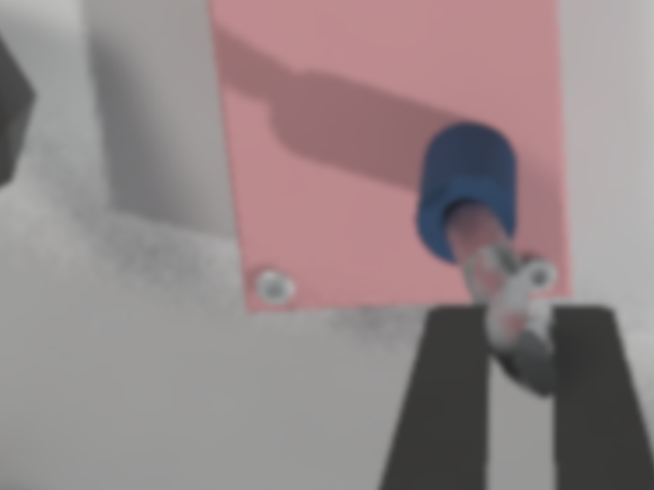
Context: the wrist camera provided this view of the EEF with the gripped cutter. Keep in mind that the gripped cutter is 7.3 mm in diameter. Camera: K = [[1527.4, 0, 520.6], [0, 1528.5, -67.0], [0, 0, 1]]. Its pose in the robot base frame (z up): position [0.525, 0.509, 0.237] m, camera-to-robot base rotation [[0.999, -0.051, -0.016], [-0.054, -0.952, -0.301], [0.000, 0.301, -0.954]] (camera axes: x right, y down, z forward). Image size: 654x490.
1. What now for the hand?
Tilt the gripped cutter's rear end 6° to the left and 17° away from the viewer, pivoting on its leading end. Move the gripped cutter 0.9 mm to the left and 2.3 mm away from the viewer. Then push it straight in.

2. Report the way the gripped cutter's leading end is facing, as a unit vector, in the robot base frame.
[-0.14, -0.28, -0.95]

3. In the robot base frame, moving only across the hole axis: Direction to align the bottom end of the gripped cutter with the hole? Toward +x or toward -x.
-x

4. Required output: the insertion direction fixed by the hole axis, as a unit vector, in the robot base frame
[0.00, 0.00, -1.00]

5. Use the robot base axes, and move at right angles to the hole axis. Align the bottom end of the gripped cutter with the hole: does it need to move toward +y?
No

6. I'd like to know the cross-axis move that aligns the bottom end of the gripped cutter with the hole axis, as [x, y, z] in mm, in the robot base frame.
[-1.1, -2.2, 0.0]
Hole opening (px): (466, 222)
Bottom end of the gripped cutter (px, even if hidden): (471, 227)
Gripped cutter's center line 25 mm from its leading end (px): (491, 268)
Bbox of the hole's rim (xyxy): [439, 198, 492, 246]
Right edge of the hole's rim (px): (492, 224)
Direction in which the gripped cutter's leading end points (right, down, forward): [-0.13, -0.01, 0.99]
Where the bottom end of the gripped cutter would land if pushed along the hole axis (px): (473, 208)
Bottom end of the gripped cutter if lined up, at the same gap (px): (464, 241)
